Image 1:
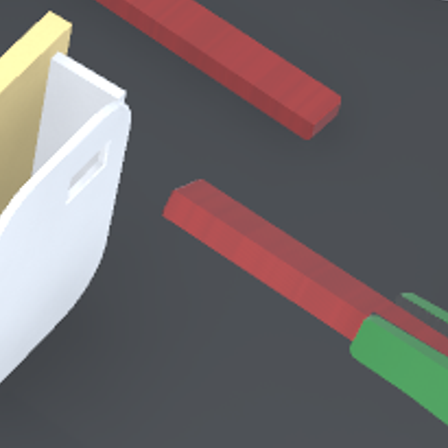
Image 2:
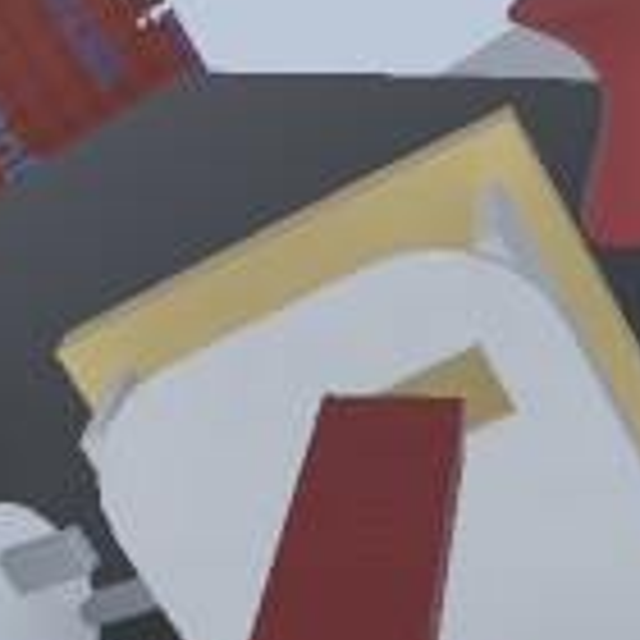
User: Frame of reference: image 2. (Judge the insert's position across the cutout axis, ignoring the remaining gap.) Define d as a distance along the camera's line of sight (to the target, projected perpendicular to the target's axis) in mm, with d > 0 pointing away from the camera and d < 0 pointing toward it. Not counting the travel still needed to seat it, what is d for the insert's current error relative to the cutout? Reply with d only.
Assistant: -8.1
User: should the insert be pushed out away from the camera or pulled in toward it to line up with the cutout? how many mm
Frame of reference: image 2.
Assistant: pushed out away from the camera, 8.1 mm
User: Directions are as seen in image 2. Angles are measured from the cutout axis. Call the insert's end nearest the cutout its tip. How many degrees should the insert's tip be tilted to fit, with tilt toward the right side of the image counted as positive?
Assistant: -2°
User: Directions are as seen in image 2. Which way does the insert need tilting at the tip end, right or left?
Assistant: Left
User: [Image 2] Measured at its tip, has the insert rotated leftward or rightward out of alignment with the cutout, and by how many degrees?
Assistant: Rightward, 2°
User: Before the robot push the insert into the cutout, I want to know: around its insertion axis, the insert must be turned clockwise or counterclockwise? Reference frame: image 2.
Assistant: Counterclockwise
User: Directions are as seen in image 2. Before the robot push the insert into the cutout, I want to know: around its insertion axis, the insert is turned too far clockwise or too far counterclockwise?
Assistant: Too far clockwise
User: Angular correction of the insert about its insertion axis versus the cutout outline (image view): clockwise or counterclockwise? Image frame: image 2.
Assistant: counterclockwise
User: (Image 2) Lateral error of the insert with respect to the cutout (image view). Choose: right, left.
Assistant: Left
